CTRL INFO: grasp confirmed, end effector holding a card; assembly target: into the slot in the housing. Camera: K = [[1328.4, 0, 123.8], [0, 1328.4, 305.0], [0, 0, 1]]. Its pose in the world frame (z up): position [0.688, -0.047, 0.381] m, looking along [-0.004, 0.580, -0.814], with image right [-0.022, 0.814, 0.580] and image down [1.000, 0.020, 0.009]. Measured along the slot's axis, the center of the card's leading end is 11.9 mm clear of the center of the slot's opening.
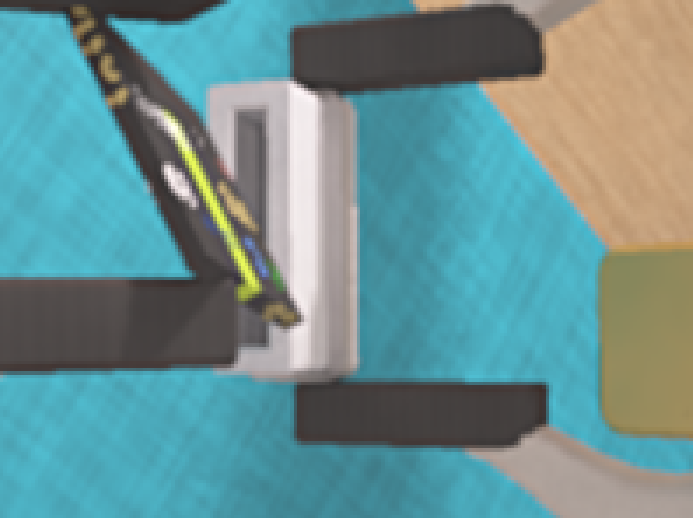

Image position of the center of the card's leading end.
(242, 219)

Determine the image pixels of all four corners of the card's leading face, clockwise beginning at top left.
(181, 123), (199, 112), (305, 321), (286, 331)

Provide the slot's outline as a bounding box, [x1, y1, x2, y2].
[232, 106, 267, 346]

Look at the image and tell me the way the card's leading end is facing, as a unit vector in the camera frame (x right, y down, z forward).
[0.34, 0.16, 0.93]

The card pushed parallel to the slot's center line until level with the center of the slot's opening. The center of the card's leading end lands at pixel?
(278, 227)

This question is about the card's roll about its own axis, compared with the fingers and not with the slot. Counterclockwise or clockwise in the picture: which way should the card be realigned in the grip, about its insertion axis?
clockwise

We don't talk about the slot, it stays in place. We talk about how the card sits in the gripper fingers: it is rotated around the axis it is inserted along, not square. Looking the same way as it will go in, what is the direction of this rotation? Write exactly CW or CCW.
CCW

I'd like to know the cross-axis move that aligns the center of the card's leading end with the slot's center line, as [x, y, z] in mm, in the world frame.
[-0.1, -1.6, -2.7]

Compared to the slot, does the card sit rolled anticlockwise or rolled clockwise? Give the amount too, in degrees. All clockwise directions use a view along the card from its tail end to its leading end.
28° anticlockwise

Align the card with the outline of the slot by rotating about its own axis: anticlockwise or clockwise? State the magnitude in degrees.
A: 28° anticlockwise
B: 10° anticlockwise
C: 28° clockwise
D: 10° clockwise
C

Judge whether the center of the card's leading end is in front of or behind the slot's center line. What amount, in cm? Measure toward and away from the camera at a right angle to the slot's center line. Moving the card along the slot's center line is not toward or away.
0.31 cm in front

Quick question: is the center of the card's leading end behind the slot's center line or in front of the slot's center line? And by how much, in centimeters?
0.31 cm in front

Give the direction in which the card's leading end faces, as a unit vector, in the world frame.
[0.15, 0.82, -0.56]

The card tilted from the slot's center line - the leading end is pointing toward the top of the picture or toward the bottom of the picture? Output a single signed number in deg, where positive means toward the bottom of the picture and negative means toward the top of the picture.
9

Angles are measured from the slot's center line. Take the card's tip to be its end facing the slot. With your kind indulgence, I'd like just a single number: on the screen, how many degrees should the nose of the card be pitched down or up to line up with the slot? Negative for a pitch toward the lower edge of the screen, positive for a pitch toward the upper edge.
+9°

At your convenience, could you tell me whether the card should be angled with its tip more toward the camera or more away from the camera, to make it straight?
Toward

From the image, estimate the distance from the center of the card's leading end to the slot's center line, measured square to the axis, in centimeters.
0.31
